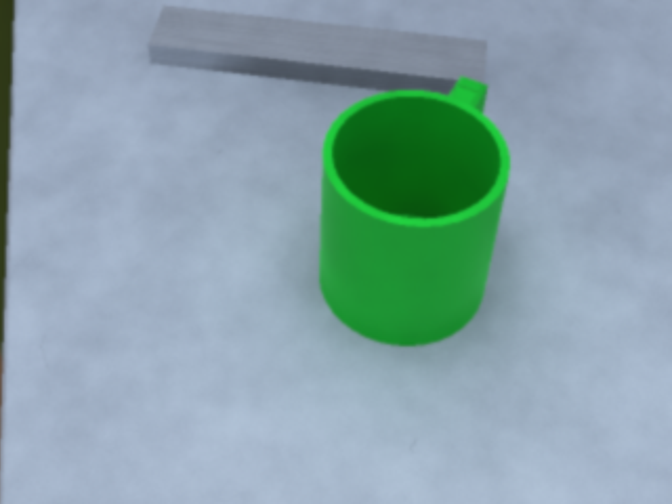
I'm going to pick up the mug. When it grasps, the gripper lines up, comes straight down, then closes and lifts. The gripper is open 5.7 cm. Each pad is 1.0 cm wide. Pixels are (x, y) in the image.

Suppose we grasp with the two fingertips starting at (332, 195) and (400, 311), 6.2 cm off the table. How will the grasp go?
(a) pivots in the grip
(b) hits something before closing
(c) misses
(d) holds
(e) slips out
b
